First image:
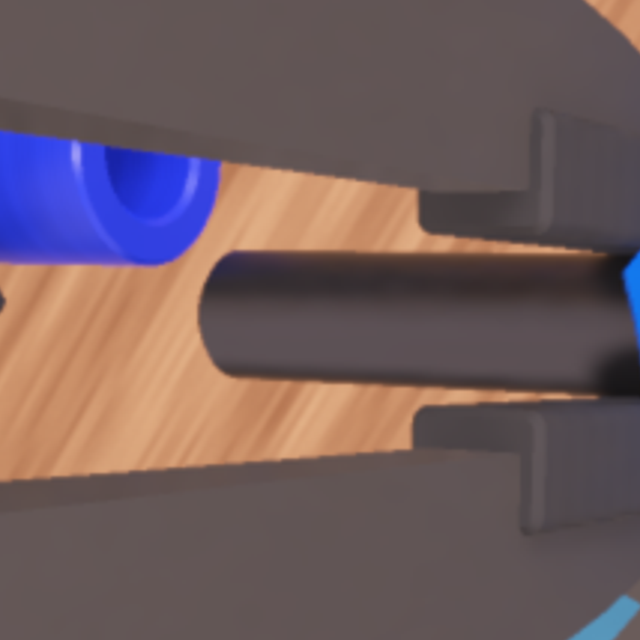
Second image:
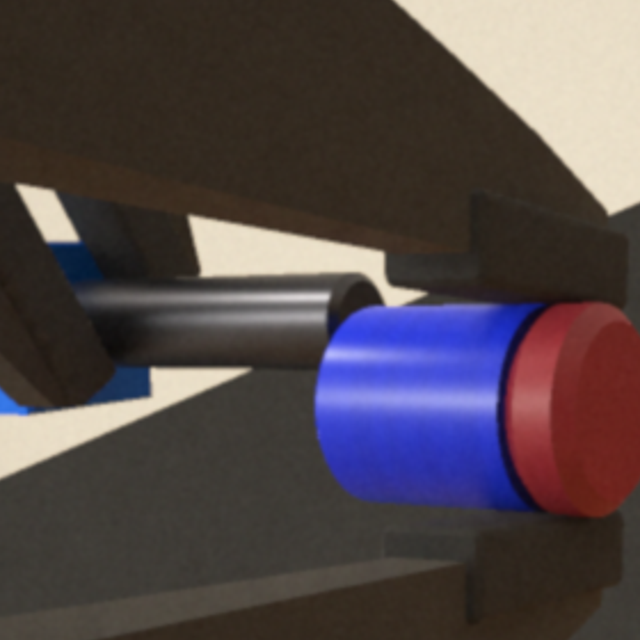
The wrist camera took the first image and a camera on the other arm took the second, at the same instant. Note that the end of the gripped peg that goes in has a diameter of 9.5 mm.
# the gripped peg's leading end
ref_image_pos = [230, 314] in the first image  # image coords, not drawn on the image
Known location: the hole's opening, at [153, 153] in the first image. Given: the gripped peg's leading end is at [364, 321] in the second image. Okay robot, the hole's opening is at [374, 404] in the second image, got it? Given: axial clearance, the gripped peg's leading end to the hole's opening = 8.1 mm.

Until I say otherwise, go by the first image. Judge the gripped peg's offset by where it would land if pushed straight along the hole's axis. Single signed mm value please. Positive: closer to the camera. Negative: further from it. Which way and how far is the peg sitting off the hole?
2
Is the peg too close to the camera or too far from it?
Too close
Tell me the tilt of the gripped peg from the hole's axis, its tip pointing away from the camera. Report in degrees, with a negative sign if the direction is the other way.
0
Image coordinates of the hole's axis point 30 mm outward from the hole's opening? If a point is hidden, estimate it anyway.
[502, 147]
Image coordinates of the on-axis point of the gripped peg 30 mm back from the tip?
[597, 325]
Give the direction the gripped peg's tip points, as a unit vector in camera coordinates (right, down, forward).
[-0.89, -0.05, 0.45]
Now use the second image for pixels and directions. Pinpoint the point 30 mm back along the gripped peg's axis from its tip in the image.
[137, 323]
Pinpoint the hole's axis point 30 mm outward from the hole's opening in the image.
[128, 398]
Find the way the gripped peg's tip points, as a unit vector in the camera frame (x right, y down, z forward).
[0.86, 0.05, -0.50]
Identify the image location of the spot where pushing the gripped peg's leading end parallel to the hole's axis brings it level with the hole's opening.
[434, 320]
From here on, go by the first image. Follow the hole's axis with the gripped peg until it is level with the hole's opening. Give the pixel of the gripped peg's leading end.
[143, 311]
